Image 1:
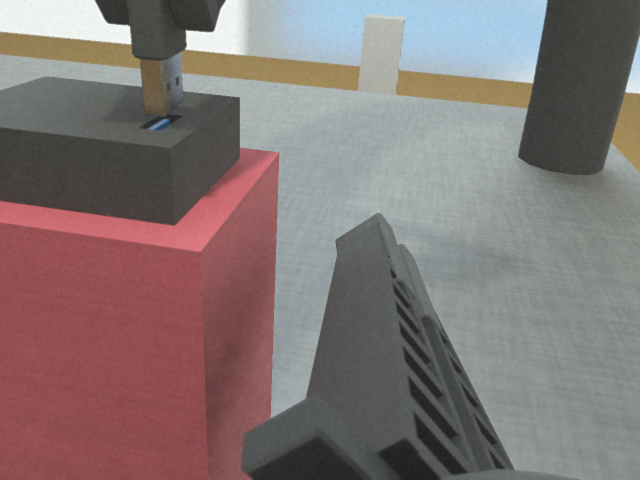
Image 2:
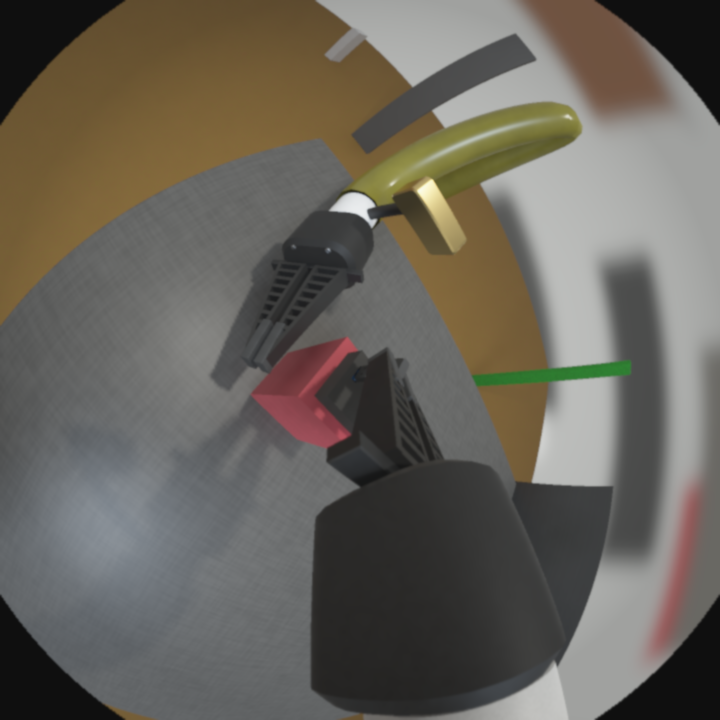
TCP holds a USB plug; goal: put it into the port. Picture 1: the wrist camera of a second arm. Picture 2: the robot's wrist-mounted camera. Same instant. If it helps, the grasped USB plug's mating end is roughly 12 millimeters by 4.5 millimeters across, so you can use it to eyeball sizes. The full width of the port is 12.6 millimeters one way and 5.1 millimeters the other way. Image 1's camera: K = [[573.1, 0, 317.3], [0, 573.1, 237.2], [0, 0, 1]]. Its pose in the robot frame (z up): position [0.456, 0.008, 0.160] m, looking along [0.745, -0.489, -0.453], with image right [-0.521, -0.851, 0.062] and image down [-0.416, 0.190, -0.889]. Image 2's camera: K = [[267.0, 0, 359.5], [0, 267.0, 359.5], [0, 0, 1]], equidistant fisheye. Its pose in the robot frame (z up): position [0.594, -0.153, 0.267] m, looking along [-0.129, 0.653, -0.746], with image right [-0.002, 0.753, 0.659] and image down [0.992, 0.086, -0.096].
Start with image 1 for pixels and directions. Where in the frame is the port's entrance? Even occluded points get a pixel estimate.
(161, 121)
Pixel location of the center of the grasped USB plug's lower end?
(164, 108)
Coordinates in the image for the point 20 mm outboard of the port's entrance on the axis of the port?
(155, 26)
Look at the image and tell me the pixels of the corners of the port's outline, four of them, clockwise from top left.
(137, 128), (162, 113), (183, 115), (160, 130)
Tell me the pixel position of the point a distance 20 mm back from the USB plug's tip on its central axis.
(158, 12)
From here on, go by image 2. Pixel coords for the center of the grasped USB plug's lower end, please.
(359, 374)
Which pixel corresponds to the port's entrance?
(358, 374)
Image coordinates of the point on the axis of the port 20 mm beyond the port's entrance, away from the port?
(377, 372)
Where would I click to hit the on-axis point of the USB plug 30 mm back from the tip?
(392, 369)
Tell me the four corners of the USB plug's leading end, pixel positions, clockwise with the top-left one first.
(361, 365), (365, 370), (357, 382), (353, 378)
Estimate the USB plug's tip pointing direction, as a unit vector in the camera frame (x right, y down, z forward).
[-0.67, 0.12, 0.73]
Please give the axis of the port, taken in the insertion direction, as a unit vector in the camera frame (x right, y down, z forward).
[-0.66, 0.10, 0.75]
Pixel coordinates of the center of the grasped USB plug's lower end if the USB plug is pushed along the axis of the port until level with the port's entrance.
(357, 374)
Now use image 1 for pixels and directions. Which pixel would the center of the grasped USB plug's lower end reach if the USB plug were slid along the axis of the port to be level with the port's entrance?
(165, 121)
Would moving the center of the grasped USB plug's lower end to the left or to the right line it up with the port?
Left
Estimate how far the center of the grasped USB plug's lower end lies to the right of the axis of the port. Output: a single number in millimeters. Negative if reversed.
0.8
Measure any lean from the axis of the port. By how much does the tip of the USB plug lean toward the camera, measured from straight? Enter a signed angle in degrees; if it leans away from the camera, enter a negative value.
-2°
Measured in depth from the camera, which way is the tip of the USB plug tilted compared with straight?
Away from the camera
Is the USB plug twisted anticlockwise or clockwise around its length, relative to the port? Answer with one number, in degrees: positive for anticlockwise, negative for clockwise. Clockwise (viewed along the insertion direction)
2
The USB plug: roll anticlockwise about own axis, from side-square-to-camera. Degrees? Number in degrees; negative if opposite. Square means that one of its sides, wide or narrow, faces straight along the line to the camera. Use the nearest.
-23
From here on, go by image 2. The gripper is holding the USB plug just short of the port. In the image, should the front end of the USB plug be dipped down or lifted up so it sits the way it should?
up
